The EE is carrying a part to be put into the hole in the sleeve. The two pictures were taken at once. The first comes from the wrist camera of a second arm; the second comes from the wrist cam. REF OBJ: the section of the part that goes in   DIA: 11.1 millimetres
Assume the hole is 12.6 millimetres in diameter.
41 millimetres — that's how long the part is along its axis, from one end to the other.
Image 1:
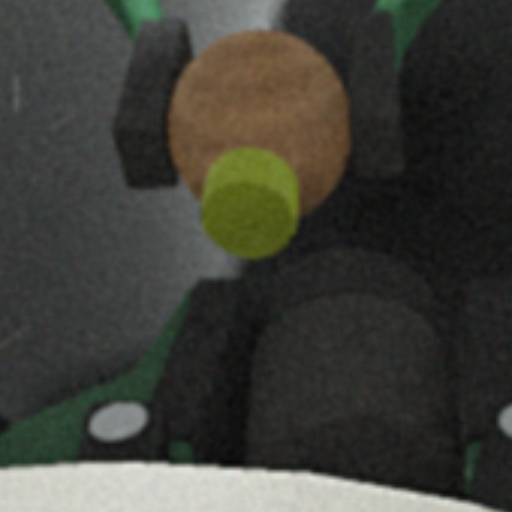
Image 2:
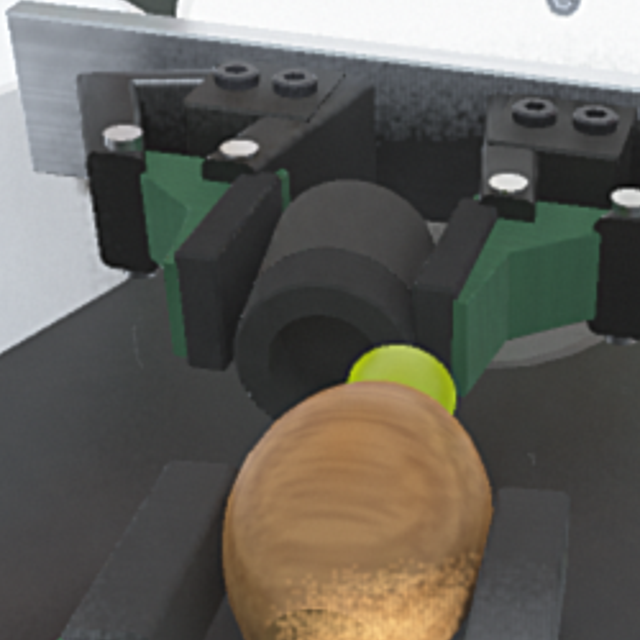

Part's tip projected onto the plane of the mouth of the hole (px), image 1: [243, 287]
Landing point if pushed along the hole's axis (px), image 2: [416, 322]
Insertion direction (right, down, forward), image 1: [0.15, 0.60, -0.78]
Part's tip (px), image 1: [247, 220]
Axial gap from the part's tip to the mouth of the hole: 1.38 cm
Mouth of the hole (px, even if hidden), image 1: [347, 324]
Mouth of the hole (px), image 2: [324, 364]
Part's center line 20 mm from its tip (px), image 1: [259, 141]
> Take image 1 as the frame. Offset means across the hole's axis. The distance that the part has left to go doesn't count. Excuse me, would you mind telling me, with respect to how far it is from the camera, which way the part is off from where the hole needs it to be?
Too near the camera
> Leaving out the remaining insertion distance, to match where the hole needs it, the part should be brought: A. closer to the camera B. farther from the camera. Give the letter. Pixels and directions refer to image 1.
B
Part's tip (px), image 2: [402, 390]
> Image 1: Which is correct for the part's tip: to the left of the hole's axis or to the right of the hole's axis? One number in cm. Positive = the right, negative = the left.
-1.10
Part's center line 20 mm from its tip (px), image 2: [369, 503]
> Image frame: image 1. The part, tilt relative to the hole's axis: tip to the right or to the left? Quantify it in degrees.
Left, 3°
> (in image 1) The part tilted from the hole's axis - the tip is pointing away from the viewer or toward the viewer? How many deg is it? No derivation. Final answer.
0°
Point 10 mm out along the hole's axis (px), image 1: [343, 274]
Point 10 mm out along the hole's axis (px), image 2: [310, 413]
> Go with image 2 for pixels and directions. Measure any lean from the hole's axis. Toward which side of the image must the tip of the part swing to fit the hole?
Left
